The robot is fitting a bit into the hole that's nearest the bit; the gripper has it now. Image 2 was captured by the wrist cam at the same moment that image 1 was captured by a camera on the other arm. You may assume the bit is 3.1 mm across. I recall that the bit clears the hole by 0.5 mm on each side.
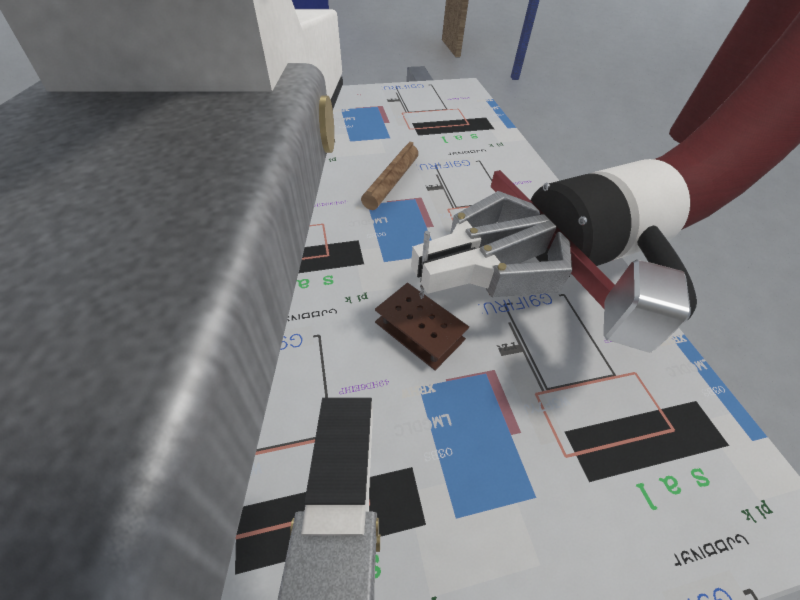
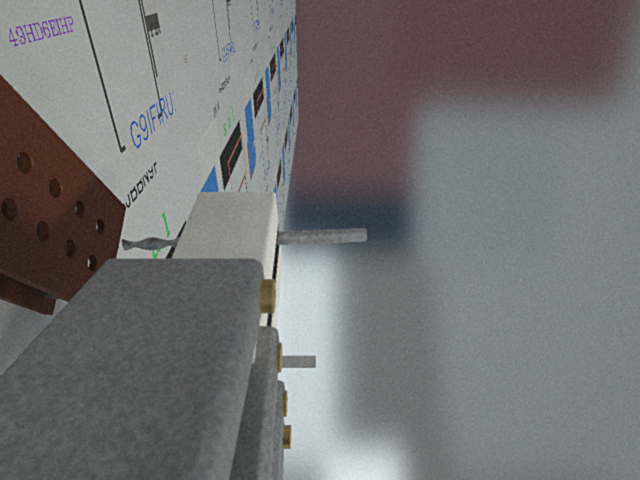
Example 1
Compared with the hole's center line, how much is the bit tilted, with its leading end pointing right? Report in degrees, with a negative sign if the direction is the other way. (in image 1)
1.3
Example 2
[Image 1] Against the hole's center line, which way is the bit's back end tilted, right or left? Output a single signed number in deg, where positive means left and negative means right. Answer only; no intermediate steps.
1.3
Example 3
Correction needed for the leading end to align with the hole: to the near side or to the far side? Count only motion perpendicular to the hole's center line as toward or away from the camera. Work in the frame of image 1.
far side
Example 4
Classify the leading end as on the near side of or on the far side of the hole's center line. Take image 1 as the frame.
near side
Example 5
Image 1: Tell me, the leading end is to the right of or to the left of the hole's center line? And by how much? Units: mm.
left, 0.1 mm
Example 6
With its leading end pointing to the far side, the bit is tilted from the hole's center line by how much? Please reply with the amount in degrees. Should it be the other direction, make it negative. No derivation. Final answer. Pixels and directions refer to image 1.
2.2
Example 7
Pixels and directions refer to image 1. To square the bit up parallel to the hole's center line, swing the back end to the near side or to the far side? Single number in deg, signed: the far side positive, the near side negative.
2.2
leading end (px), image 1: [421, 297]
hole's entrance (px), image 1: [420, 307]
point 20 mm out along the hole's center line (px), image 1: [422, 288]
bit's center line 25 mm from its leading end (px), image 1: [423, 271]
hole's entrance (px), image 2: [71, 248]
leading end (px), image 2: [123, 244]
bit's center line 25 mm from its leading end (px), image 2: [233, 240]
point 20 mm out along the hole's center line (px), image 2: [158, 248]
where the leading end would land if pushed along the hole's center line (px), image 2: [70, 244]
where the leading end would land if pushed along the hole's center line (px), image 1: [419, 308]
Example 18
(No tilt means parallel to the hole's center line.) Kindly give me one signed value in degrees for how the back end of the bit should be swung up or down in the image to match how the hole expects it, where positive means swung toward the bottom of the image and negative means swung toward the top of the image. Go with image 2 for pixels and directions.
+2.4°
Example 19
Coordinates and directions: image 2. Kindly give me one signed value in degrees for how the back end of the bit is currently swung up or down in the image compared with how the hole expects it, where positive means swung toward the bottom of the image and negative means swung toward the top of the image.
-2.4°
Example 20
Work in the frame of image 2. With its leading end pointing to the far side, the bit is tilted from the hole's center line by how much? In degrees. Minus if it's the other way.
-0.7
